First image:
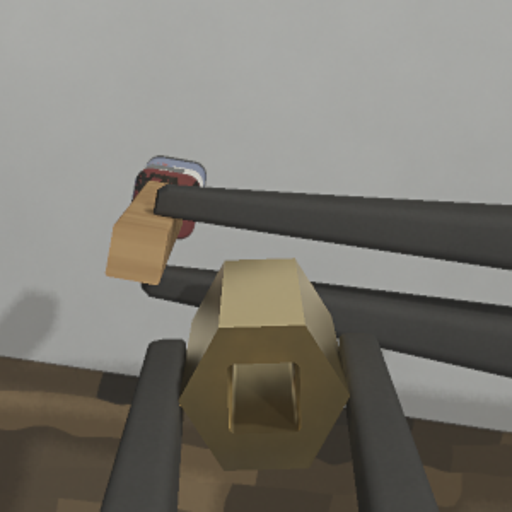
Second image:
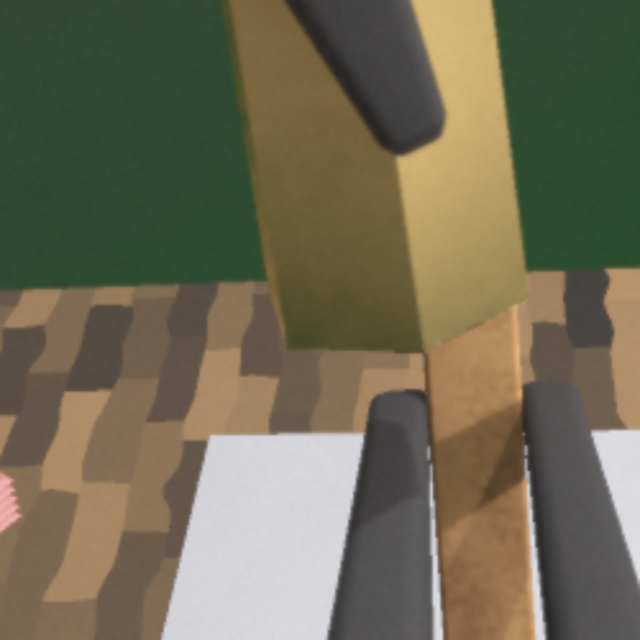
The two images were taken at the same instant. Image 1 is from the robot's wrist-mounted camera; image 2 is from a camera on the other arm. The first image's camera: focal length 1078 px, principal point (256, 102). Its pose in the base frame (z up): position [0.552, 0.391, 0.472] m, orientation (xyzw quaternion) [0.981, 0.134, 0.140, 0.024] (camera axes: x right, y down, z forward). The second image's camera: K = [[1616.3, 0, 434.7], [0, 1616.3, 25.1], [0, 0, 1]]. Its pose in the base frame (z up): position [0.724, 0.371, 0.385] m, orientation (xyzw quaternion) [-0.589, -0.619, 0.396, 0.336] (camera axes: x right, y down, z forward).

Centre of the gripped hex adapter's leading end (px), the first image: (261, 317)
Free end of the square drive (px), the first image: (136, 253)
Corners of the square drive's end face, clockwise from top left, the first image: (113, 222), (168, 231), (158, 285), (104, 276)
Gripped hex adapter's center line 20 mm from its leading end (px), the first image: (263, 359)
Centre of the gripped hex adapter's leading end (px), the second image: (396, 301)
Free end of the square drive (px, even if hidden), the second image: (464, 253)
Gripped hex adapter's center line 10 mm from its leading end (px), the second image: (380, 191)
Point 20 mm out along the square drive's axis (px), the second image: (452, 58)
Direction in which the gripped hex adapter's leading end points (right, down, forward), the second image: [0.13, 0.97, 0.22]
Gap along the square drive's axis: 4.4 mm
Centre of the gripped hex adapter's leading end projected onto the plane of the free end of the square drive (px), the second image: (400, 349)
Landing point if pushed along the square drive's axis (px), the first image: (261, 311)

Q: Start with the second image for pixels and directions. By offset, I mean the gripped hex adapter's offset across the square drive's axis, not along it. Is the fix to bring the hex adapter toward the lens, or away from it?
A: Away from the lens, 22.8 mm.

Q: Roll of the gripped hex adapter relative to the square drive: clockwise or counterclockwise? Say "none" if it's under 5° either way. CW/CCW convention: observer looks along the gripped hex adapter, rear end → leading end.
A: Counterclockwise

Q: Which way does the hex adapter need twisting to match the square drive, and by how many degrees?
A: Clockwise, 12°

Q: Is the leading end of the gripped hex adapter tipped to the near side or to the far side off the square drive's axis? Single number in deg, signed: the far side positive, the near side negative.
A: 1

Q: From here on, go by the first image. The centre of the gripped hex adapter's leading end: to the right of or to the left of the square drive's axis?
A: Right
